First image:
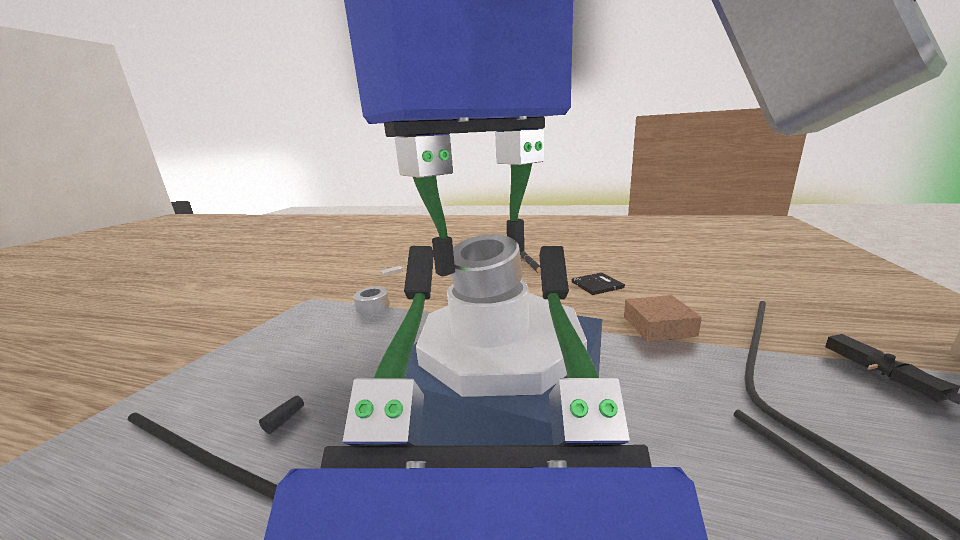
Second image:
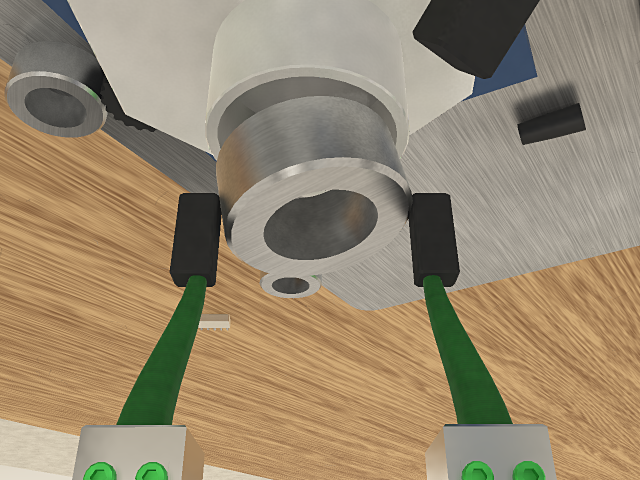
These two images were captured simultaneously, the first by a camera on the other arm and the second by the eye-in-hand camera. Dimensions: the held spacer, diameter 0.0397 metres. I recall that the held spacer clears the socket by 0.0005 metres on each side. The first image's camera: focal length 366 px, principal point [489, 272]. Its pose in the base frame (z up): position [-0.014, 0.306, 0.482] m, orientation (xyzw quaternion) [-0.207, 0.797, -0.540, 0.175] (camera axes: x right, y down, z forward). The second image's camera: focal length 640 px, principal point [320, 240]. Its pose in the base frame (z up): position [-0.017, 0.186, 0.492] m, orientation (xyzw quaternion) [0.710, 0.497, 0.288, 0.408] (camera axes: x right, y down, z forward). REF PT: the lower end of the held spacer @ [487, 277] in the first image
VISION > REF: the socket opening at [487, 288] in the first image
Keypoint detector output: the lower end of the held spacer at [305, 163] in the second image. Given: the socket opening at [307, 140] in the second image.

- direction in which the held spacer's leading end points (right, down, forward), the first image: [0.16, 0.85, 0.51]

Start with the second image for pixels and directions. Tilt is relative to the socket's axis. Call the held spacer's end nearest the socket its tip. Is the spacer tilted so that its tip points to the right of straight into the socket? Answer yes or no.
no
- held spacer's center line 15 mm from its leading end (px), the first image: [483, 254]

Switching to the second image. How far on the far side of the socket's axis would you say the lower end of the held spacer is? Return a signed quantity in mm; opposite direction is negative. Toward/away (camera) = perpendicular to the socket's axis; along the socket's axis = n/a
0
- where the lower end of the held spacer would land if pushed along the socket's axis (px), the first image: [488, 288]
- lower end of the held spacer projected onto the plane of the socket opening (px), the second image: [305, 140]

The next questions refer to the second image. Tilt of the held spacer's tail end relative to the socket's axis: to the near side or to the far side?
near side

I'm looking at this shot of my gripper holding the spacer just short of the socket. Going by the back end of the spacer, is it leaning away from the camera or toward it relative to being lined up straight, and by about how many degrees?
Toward the camera, 5°
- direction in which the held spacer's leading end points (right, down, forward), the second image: [-0.20, -0.81, 0.55]
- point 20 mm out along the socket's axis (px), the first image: [485, 254]
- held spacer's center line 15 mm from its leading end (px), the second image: [318, 217]
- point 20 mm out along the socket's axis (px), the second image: [306, 214]
